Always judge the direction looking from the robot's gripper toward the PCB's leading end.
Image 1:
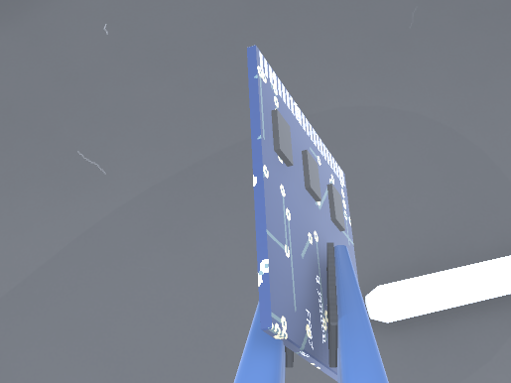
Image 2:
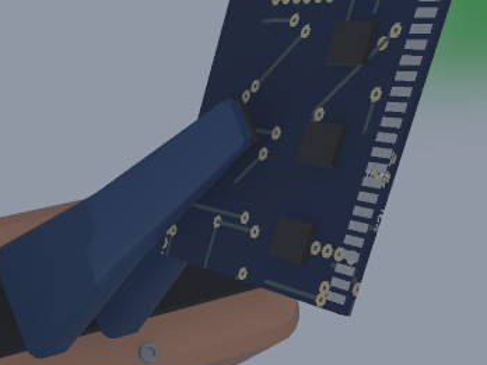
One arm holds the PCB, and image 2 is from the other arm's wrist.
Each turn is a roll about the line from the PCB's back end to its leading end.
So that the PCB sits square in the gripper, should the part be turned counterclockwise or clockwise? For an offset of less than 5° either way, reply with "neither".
Clockwise
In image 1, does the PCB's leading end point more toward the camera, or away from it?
Away
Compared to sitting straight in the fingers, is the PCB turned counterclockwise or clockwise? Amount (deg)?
Counterclockwise, 20°
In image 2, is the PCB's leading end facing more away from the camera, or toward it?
Toward
